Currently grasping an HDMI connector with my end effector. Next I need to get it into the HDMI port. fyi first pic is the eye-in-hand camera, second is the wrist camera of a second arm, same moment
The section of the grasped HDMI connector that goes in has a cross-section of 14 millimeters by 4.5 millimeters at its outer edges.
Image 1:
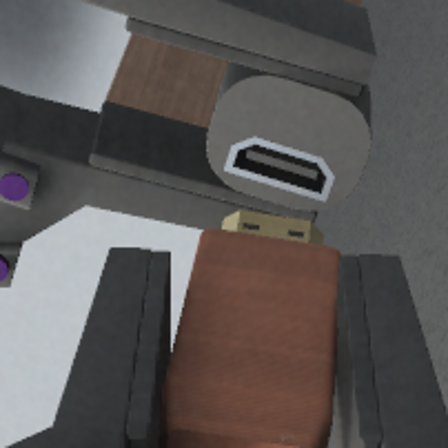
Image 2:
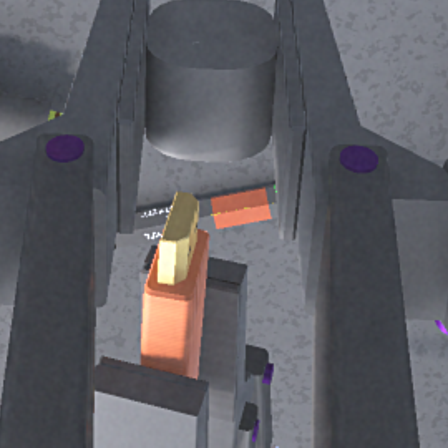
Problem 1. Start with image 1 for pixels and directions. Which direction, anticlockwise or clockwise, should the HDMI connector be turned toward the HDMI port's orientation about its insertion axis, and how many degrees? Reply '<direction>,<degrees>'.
clockwise,9
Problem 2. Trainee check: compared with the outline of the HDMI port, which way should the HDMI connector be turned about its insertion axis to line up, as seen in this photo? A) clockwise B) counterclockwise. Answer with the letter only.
A
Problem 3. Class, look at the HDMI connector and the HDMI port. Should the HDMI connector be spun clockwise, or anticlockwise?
clockwise
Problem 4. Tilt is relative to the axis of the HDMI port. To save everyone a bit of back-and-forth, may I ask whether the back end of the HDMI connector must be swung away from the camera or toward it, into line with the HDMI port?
Toward
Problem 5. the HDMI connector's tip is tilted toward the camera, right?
yes
